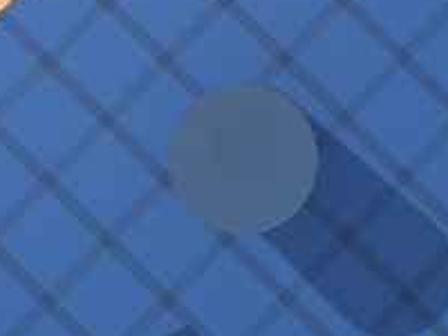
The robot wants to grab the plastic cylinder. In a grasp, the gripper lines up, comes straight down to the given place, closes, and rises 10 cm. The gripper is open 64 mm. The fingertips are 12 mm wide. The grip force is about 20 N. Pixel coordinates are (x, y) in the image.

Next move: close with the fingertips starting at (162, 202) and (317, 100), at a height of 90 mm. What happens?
The fingers miss it, and close on air.
